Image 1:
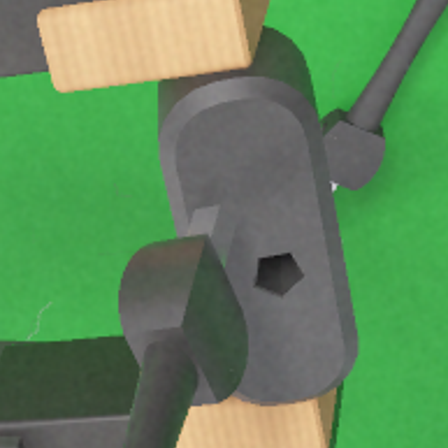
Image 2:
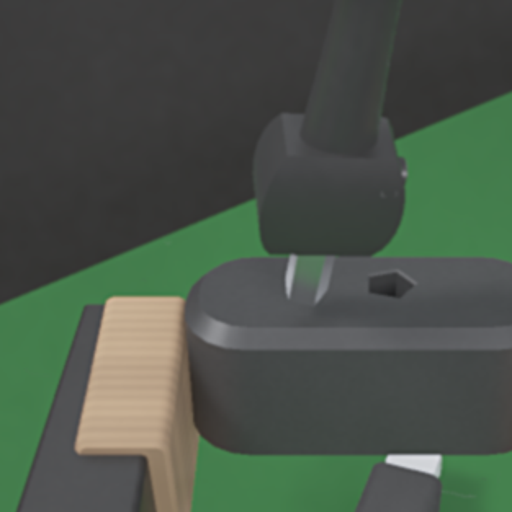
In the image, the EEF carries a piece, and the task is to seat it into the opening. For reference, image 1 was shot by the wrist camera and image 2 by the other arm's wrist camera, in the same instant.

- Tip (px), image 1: (214, 220)
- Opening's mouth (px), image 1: (278, 274)
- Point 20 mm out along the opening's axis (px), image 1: (292, 380)
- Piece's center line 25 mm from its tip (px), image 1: (163, 395)
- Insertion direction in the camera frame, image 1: [0.08, -0.51, 0.86]
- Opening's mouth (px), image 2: (390, 283)
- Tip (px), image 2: (304, 290)
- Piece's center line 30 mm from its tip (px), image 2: (354, 63)
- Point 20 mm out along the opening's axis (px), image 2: (394, 117)
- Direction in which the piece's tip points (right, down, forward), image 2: [-0.16, 0.71, 0.69]
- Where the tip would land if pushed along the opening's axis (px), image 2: (304, 311)
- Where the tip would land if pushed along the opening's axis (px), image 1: (213, 208)
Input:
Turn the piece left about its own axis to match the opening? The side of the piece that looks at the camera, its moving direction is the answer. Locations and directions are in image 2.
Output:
Yes
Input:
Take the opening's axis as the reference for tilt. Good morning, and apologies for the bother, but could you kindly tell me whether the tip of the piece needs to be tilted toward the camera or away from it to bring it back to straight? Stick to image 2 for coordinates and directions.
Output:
Toward
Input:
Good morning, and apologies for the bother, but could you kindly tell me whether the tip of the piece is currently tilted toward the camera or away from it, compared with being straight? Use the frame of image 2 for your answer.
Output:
Away
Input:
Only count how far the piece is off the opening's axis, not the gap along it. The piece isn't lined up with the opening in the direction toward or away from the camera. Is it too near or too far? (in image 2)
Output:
Too near
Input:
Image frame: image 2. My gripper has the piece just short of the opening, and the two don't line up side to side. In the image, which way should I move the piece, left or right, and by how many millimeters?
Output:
Right, 9 mm
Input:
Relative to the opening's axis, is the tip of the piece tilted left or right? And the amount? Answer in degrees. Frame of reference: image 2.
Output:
Left, 9°
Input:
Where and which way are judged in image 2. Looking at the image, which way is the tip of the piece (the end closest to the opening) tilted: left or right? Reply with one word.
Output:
left
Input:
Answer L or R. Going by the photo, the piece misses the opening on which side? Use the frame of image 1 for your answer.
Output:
L
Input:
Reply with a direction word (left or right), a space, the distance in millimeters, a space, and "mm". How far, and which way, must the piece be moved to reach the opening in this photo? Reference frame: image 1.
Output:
right 6 mm
